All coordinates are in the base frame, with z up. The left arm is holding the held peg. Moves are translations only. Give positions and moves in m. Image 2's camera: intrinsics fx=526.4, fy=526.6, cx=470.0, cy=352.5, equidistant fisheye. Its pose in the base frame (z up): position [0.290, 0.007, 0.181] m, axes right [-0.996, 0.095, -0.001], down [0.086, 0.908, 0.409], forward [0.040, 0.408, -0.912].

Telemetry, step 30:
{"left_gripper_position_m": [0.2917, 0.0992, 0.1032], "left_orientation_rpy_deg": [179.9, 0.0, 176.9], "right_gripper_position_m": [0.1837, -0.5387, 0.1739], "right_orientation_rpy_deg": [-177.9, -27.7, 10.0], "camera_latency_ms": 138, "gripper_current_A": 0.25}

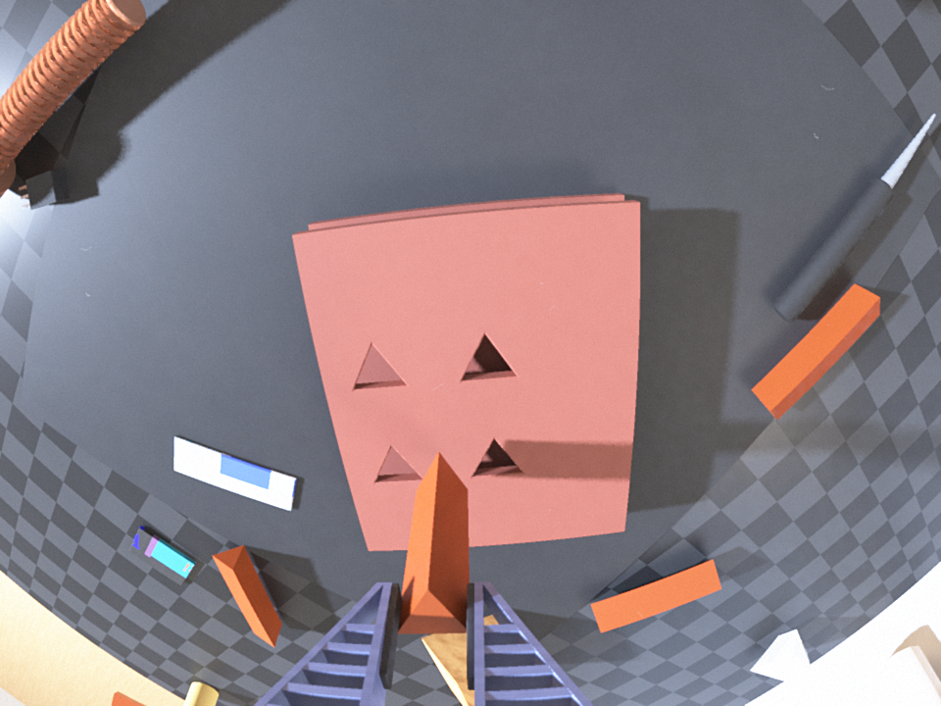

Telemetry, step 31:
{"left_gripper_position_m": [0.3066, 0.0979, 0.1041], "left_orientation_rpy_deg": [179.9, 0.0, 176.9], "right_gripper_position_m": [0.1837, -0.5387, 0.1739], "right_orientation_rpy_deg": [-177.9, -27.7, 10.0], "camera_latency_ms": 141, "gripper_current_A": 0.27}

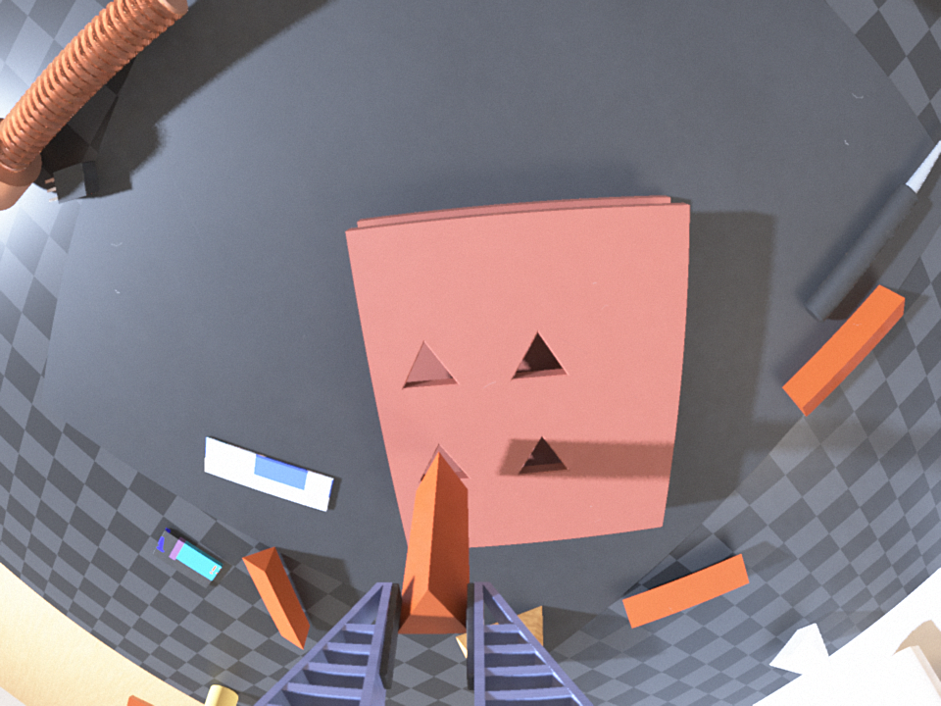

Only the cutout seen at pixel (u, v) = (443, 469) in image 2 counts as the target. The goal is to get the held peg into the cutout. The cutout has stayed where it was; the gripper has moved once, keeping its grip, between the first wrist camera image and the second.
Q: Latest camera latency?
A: 141 ms
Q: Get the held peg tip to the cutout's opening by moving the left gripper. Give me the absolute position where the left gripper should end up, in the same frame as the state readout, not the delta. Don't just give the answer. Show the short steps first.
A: Now at [0.3066, 0.0979, 0.1041]
Move by [0.0006, 0.0052, -0.0114]
x: 0.3066 + 0.0006 = 0.3072
y: 0.0979 + 0.0052 = 0.1031
z: 0.1041 - 0.0114 = 0.0927
Answer: [0.3072, 0.1031, 0.0927]
